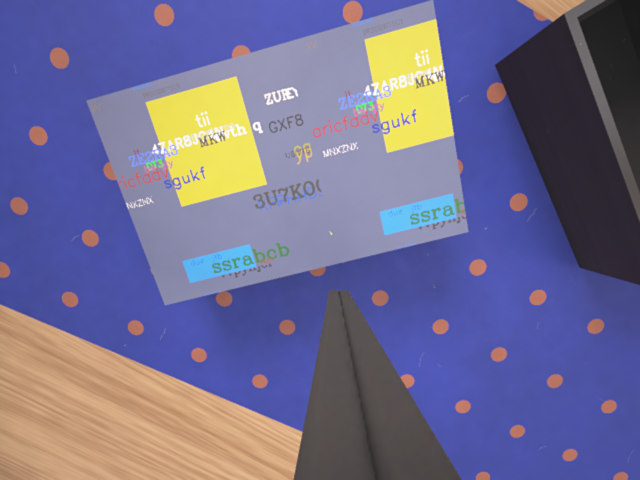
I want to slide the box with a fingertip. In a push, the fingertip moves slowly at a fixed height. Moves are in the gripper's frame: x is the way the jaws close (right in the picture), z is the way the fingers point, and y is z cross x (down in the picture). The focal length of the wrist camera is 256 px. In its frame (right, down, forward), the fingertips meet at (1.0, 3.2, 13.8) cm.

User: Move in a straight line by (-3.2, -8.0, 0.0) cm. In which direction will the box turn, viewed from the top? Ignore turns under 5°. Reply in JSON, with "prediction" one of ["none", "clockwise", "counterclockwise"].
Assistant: {"prediction": "none"}

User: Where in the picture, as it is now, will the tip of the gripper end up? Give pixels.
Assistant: (276, 143)

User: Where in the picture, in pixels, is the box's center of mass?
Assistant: (289, 172)

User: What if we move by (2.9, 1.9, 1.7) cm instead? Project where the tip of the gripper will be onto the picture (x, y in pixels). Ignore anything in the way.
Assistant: (382, 318)

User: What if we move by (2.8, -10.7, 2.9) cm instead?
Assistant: (389, 106)

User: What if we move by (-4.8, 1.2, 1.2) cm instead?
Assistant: (256, 308)
